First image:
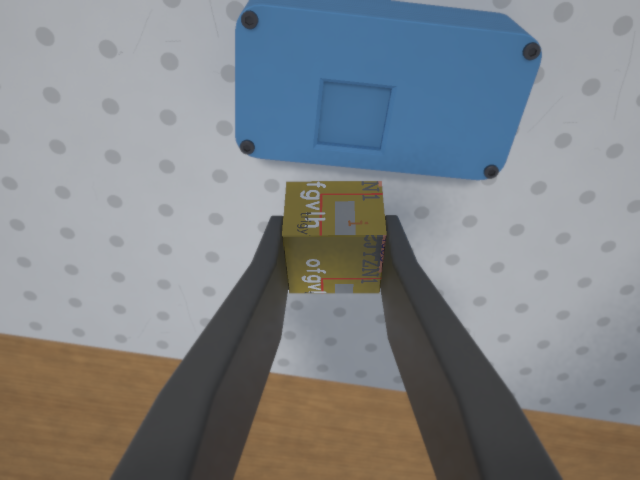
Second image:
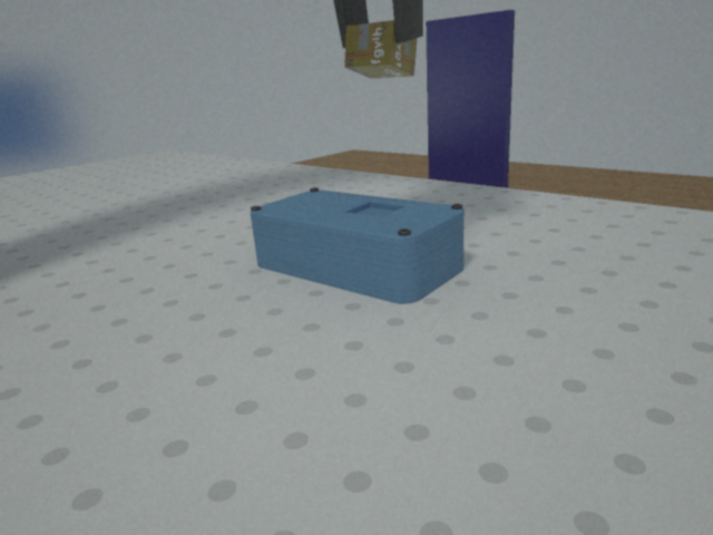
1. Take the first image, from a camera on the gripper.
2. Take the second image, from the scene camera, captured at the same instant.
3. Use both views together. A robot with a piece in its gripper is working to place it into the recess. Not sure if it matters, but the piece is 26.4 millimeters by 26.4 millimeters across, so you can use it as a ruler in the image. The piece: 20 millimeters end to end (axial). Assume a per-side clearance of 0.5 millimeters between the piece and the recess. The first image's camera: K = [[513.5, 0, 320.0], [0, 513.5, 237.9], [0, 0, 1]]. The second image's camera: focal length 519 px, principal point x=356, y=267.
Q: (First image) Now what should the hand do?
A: Swing the piece's rear end 15 degrees towards the camera, pivoting on its leading end. Turn it 7 degrees clockwise, as seen from its rear end. Shift the piece 8 mm right and 1 mm away from the camera. Then push it straight in.
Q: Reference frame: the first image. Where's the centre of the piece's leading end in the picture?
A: x=333, y=212
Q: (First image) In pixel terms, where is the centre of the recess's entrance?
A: x=353, y=118
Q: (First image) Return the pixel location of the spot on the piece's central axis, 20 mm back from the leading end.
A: x=334, y=267
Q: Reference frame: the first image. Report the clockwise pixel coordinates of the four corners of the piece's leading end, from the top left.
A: x=286, y=180, x=381, y=180, x=375, y=240, x=292, y=240
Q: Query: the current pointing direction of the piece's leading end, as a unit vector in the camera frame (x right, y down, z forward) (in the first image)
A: [0.01, -0.77, 0.64]
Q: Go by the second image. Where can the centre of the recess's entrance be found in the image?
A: x=374, y=207
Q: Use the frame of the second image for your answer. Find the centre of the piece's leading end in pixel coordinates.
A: x=379, y=72
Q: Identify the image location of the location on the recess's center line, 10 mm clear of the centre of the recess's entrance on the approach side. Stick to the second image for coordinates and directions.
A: x=373, y=190
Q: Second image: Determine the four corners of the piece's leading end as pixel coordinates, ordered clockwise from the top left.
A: x=344, y=67, x=390, y=64, x=414, y=76, x=370, y=79
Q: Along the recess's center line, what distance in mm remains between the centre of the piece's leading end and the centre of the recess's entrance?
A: 72 mm
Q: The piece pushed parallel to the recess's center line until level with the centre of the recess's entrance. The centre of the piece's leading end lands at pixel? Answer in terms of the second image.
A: x=386, y=208
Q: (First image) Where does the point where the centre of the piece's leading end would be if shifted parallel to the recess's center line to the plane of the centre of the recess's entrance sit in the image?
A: x=333, y=116
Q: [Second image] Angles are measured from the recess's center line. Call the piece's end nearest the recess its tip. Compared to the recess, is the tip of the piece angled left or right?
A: Left.
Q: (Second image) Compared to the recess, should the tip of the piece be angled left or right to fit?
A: Right.
